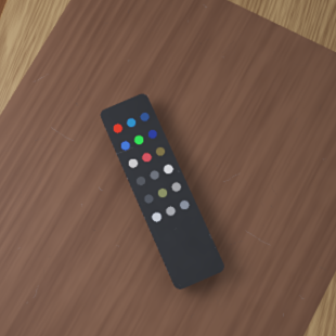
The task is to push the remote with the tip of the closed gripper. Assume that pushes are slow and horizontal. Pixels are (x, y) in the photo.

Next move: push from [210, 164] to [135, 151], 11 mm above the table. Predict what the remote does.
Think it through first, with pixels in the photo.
In the photo, it goes mostly left.
The center of mass is at [160, 190].
The push's line passes above the center of mass.
Pushing left, above the center of mass, turns it counterclockwise.
Answer: It slides, and turns counterclockwise by about 25° (seen from above).
